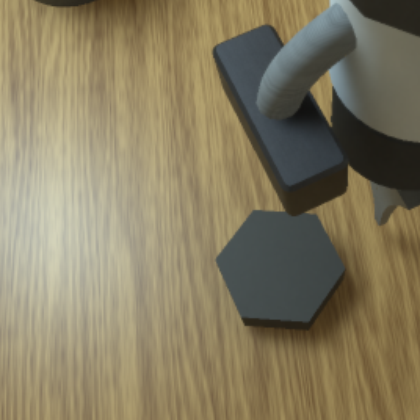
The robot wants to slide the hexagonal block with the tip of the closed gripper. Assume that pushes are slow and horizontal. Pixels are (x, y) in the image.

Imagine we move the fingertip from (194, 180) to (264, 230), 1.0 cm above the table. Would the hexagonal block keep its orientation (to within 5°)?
No

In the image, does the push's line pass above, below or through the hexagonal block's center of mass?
Above it

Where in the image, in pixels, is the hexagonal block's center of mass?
(280, 269)

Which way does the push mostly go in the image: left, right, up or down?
right
